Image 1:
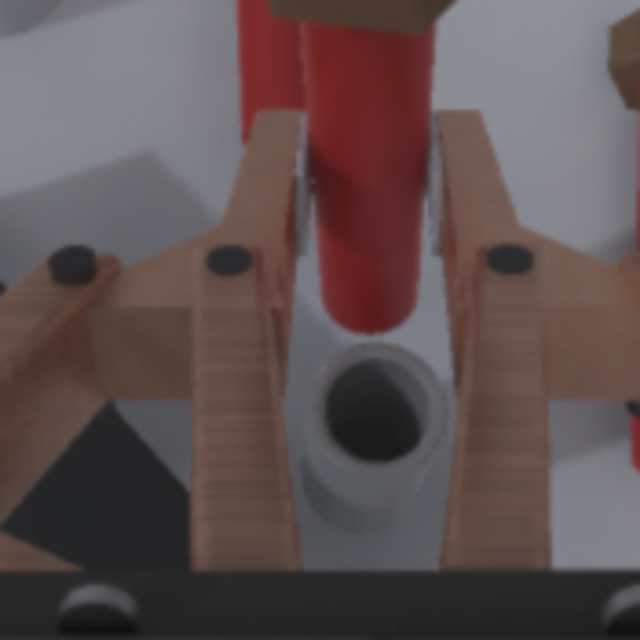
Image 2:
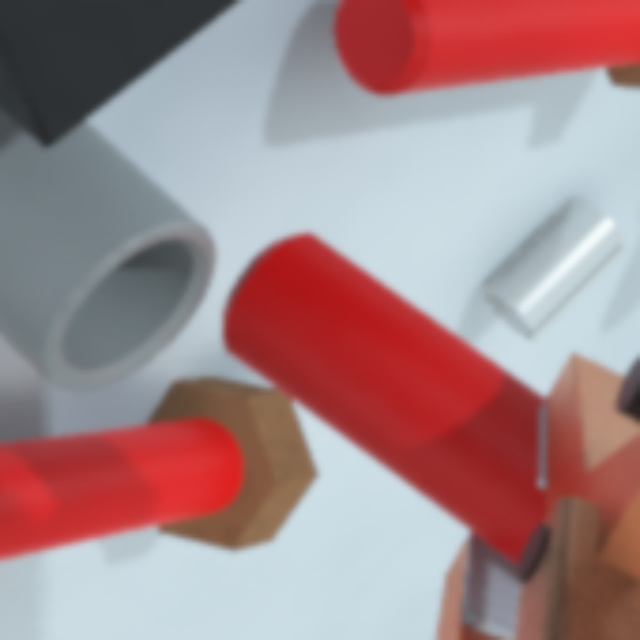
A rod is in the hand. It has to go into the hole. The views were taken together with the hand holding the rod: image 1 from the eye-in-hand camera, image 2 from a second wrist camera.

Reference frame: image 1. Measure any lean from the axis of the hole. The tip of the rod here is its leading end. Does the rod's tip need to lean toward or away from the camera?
It needs to lean away from the camera.
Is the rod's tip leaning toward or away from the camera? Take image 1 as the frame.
It's leaning toward the camera.
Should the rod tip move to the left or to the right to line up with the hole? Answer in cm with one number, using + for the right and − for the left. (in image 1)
+0.50
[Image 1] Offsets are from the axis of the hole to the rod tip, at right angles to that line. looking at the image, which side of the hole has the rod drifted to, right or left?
left
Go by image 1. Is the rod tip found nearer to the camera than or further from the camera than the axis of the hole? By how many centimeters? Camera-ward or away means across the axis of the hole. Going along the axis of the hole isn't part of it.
1.62 cm further
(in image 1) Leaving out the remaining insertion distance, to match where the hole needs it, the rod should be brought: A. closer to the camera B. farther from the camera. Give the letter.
A
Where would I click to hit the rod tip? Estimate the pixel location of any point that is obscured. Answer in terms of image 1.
[369, 295]
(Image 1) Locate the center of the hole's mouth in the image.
[378, 407]
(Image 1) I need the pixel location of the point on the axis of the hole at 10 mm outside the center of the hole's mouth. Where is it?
[384, 385]
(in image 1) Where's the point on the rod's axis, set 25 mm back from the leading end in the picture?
[369, 208]
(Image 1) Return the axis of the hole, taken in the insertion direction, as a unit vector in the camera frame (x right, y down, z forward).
[-0.07, 0.51, 0.85]
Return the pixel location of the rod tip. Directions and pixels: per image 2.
[261, 286]
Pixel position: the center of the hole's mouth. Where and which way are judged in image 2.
[135, 312]
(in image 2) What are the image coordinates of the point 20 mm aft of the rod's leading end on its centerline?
[417, 398]
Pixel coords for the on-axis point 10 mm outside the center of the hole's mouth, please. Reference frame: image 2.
[209, 382]
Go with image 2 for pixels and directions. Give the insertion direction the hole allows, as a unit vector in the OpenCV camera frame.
[-0.72, -0.65, 0.23]
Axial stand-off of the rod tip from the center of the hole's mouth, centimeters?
0.08 cm
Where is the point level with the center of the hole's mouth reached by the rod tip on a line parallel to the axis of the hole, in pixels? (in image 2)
[256, 281]
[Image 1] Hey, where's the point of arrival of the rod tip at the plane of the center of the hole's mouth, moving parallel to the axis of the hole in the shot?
[369, 297]
